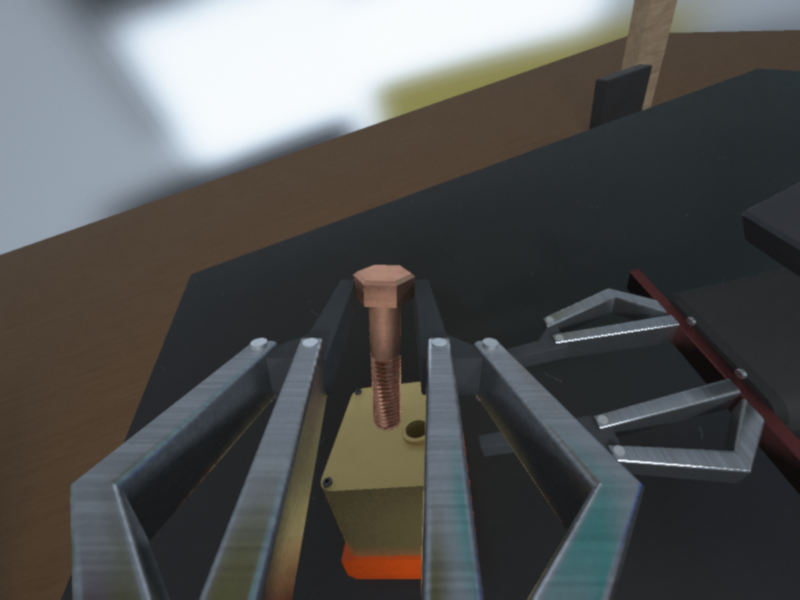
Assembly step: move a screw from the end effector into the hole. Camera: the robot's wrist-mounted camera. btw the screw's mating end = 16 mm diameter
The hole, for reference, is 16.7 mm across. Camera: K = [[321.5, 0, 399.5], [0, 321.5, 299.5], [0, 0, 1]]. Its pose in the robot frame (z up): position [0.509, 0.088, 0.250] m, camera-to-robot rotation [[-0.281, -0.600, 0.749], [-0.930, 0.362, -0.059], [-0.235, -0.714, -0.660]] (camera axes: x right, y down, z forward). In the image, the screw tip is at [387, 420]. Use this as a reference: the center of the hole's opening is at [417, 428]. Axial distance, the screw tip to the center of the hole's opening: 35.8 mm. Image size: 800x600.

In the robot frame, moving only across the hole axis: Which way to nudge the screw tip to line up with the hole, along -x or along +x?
+x

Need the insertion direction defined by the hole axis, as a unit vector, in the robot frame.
[-0.33, 0.11, -0.94]

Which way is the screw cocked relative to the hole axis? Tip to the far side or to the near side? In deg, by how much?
4 degrees to the far side

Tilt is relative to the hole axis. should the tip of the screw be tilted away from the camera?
no

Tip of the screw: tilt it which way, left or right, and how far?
12° to the right

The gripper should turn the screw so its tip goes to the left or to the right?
So the tip goes to the right.

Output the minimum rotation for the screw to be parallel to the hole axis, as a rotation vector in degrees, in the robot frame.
[-11, 4, 4]

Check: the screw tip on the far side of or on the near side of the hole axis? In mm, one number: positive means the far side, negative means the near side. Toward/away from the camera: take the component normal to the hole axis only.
-25.4

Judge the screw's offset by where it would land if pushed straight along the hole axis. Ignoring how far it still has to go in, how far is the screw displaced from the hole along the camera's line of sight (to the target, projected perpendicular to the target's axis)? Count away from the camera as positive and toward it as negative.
-25.4 mm
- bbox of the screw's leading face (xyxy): [374, 411, 399, 430]
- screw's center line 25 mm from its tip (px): [386, 385]
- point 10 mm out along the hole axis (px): [414, 417]
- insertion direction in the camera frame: [0.21, 0.91, 0.36]
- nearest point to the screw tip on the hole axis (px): [406, 386]
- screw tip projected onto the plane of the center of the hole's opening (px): [400, 465]
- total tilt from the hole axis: 12 degrees
